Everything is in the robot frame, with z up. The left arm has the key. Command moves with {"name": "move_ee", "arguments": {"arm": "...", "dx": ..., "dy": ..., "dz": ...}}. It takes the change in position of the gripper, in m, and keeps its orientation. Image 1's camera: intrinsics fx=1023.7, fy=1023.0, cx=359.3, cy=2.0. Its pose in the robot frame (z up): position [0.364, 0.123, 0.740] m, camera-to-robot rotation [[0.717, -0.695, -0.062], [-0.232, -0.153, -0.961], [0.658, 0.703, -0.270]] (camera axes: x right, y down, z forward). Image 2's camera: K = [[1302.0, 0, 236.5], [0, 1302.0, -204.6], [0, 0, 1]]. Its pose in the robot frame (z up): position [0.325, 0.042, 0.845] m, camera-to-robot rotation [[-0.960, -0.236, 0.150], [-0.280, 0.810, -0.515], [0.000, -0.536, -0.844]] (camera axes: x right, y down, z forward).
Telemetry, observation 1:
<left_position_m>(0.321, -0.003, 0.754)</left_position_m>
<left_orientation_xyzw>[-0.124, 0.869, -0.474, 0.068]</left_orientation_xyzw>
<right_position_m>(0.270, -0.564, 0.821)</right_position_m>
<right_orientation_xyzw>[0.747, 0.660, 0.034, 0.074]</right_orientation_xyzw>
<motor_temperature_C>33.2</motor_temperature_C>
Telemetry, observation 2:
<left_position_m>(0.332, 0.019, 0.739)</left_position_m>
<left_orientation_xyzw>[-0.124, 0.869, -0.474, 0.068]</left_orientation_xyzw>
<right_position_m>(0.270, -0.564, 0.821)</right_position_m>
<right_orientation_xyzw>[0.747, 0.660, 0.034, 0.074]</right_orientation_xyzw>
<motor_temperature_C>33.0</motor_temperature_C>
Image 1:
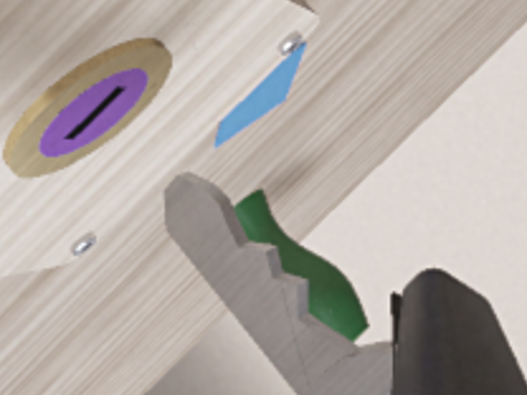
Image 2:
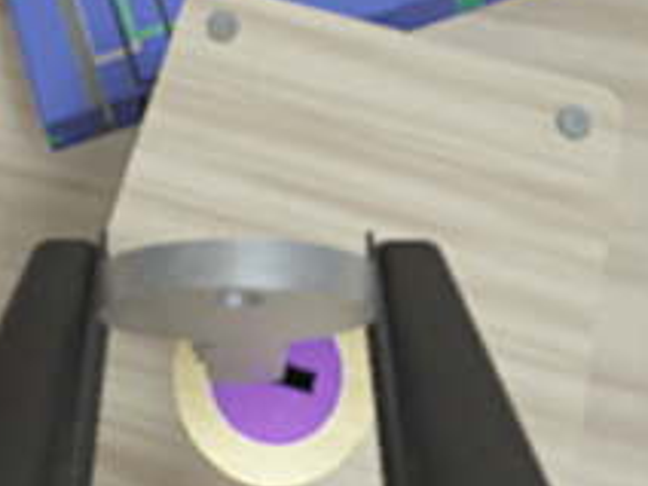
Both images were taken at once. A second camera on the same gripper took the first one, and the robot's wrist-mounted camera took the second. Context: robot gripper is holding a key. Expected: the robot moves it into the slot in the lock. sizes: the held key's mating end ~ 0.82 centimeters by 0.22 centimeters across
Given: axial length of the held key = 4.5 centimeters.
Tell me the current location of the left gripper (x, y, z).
(0.332, 0.019, 0.739)
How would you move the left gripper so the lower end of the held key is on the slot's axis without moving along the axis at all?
{"name": "move_ee", "arguments": {"arm": "left", "dx": -0.003, "dy": -0.003, "dz": 0.000}}
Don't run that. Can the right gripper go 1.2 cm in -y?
{"name": "move_ee", "arguments": {"arm": "right", "dx": 0.000, "dy": -0.012, "dz": 0.000}}
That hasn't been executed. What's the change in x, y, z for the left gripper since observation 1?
(0.011, 0.022, -0.015)
